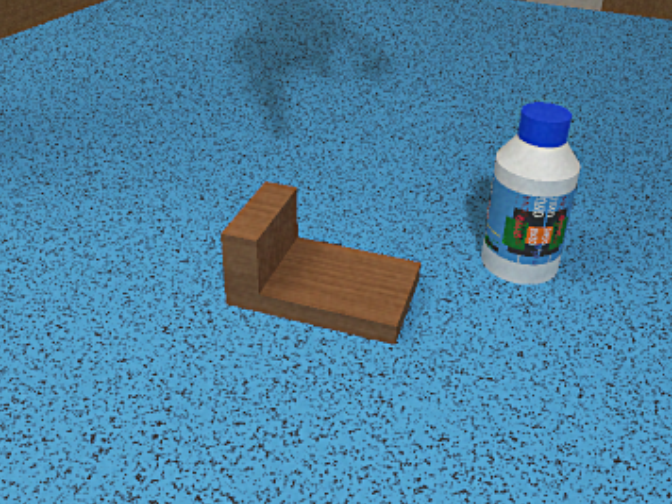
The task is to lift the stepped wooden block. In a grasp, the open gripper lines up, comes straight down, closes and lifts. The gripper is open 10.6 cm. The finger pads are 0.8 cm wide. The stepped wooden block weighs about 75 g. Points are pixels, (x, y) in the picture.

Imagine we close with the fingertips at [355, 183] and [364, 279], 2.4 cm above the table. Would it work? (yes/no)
no
